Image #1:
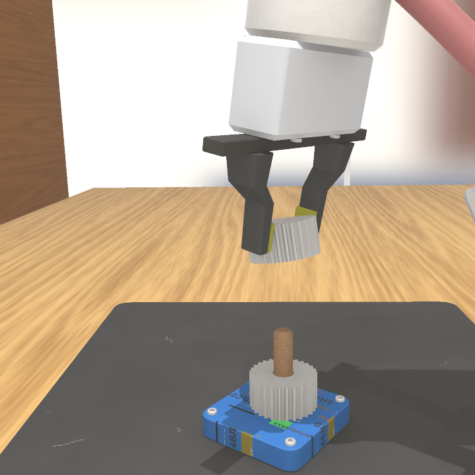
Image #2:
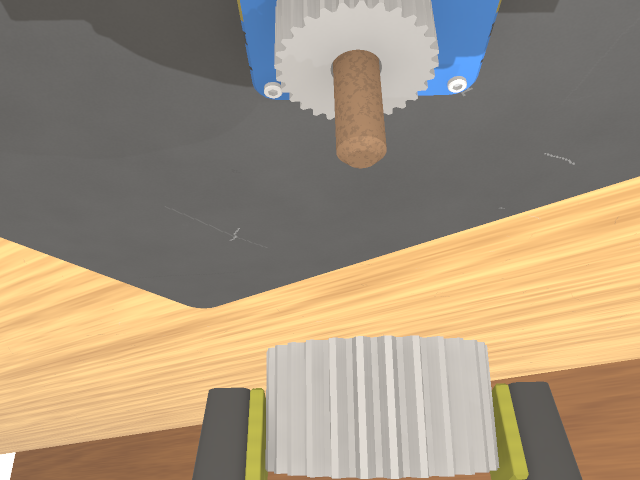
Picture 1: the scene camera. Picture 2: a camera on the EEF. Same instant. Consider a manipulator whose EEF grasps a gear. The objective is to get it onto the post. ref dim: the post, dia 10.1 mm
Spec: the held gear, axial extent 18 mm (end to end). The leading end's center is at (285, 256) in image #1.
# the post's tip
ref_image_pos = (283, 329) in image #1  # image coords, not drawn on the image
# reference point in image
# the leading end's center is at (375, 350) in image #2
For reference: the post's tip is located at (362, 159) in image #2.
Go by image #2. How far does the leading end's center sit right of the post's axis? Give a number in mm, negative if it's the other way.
0.2
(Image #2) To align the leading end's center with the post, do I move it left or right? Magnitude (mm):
0.2 mm left
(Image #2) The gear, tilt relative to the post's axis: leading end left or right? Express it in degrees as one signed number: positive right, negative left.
1
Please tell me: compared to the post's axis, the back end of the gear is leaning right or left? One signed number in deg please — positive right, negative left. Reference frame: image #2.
-1
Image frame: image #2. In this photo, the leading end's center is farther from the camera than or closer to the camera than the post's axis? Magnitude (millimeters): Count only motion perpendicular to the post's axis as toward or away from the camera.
1.3 mm closer
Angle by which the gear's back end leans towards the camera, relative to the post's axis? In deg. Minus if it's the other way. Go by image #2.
-10
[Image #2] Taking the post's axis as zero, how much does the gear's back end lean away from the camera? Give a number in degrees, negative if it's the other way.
10
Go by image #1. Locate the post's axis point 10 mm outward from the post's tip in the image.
(283, 311)
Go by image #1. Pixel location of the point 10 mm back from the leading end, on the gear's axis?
(282, 236)
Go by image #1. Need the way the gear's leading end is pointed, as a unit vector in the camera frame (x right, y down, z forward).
[0.15, 0.98, 0.11]
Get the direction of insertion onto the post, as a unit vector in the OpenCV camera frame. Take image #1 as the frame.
[0.02, 0.98, 0.22]
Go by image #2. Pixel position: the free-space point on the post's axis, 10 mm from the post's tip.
(364, 202)
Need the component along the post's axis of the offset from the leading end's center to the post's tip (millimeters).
39.1
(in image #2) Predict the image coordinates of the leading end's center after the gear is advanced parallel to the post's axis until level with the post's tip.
(362, 155)
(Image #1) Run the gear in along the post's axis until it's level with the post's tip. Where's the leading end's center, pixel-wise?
(285, 330)
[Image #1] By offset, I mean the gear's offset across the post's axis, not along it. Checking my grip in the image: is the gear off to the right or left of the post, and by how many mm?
Right, 1.1 mm
